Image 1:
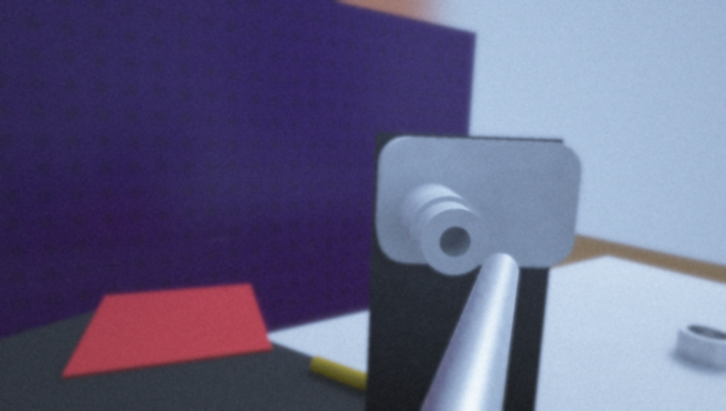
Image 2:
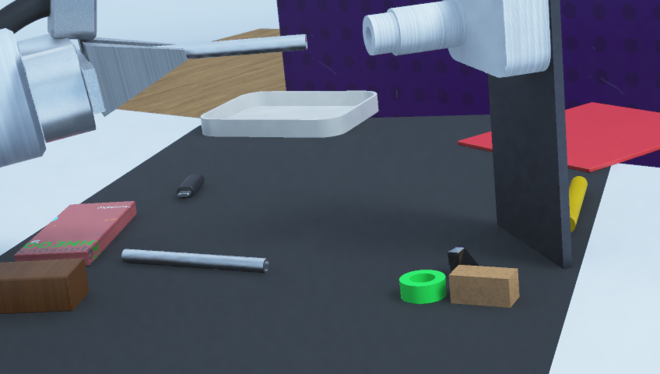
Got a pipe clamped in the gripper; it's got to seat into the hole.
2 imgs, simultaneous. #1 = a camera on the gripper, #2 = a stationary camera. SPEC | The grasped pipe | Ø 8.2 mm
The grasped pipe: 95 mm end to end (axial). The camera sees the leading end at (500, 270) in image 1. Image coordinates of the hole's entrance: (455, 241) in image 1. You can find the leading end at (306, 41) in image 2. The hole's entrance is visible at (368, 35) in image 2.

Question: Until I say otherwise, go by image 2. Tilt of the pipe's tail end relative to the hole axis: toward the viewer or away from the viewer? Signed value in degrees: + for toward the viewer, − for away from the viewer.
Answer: -21
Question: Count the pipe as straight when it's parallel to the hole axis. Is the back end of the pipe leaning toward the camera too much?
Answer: No
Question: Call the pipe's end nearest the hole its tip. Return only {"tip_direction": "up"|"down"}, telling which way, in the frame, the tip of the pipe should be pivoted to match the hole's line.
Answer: {"tip_direction": "up"}
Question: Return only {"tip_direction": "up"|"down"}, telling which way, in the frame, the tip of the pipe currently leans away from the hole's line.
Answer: {"tip_direction": "down"}
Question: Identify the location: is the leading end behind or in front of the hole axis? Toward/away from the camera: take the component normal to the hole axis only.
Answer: in front
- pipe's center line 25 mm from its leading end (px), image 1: (490, 307)
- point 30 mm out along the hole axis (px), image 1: (480, 270)
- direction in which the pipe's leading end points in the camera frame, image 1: [0.36, -0.13, 0.92]
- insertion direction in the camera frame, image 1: [0.00, -0.16, 0.99]
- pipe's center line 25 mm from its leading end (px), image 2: (259, 45)
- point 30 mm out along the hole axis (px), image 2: (314, 43)
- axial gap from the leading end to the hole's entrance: 35.4 mm
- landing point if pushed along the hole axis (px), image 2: (370, 32)
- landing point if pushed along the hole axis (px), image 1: (465, 236)
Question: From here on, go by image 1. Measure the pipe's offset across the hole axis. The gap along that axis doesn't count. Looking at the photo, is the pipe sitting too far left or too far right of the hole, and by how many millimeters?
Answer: Too far right, 3.1 mm
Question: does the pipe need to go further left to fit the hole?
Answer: yes
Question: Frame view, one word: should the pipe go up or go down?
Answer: down
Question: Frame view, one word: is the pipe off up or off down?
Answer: up
